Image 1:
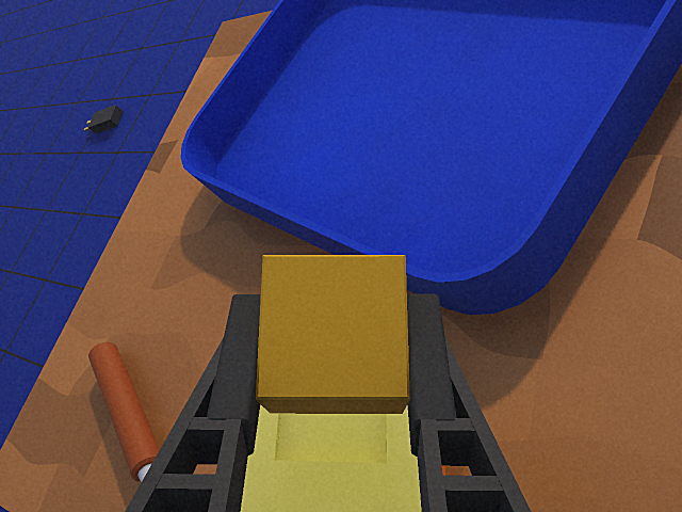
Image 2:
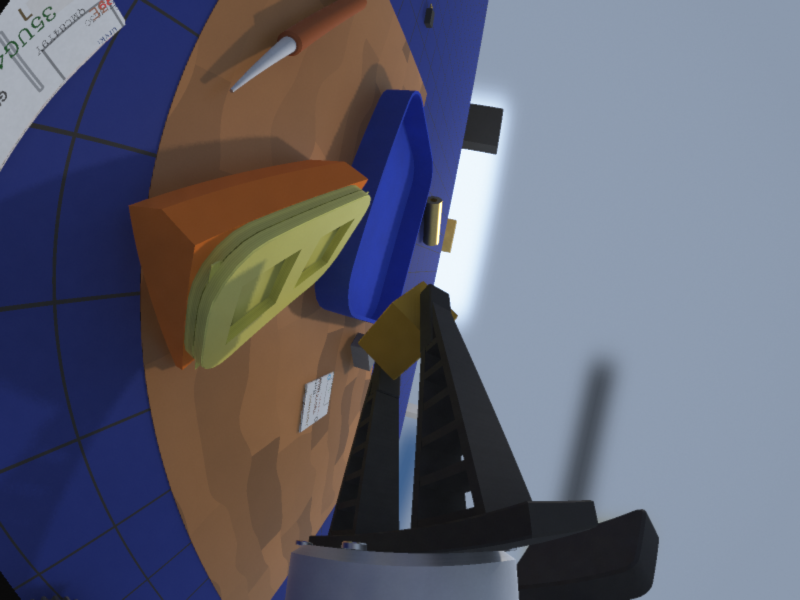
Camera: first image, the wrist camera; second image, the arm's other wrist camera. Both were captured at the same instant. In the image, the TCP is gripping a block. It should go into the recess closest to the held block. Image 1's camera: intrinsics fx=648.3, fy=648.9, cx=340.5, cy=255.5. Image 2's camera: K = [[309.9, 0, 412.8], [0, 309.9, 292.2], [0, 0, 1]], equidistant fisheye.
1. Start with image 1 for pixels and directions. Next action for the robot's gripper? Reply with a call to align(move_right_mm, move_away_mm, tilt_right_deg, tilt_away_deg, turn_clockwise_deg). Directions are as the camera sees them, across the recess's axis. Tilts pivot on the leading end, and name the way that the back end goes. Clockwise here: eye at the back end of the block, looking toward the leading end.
align(-2.0, 0.2, 1, 12, 1)
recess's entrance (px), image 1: (332, 406)
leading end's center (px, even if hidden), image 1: (336, 348)
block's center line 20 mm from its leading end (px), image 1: (333, 325)
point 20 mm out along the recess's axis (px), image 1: (330, 378)
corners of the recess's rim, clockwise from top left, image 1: (283, 355), (386, 357), (387, 463), (274, 460)
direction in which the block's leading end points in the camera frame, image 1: [0.02, 0.34, 0.94]
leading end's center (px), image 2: (390, 310)
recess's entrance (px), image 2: (324, 252)
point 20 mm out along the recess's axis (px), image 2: (361, 282)
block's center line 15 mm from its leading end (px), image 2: (416, 336)
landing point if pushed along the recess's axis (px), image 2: (322, 255)
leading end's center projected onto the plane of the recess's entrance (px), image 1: (340, 406)
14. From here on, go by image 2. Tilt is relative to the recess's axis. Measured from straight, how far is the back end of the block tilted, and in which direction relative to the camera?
10°, toward the camera
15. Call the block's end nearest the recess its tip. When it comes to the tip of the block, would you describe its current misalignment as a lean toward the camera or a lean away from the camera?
Away
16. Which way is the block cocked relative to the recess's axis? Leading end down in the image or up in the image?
up
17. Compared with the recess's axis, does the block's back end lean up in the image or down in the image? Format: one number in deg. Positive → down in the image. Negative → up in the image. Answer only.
7
